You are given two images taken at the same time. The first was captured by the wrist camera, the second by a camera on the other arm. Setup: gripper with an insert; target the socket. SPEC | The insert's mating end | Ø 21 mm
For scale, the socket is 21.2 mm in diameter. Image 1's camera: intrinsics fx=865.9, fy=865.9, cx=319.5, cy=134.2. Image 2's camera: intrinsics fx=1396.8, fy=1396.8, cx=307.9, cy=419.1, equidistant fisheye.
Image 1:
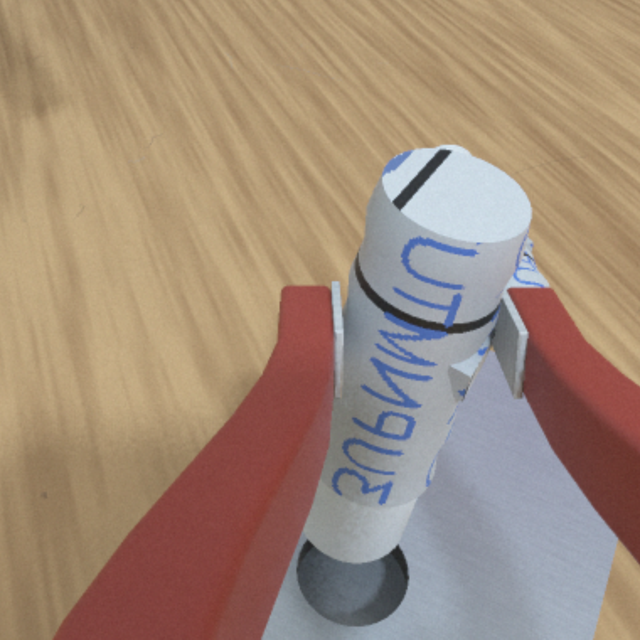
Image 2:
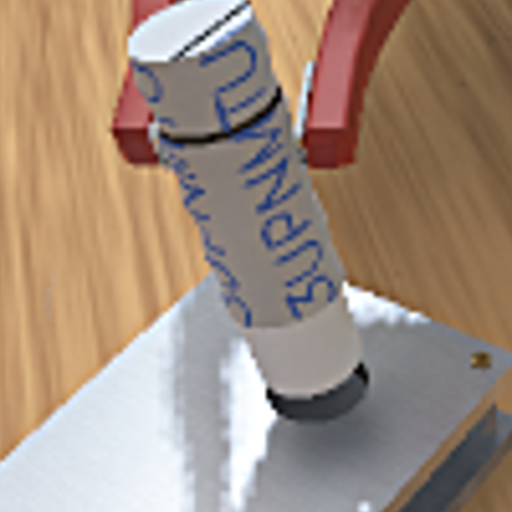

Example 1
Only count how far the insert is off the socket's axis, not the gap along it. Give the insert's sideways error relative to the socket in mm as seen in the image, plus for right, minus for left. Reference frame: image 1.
-1.9 mm
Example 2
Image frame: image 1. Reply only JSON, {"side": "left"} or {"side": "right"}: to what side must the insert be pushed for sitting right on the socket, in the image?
{"side": "right"}
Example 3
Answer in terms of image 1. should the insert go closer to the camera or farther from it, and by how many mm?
closer to the camera, 4.3 mm
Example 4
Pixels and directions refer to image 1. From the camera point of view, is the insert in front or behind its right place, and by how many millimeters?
Behind, 4.3 mm
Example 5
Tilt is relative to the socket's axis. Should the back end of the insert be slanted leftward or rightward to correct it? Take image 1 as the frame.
It should be slanted leftward.
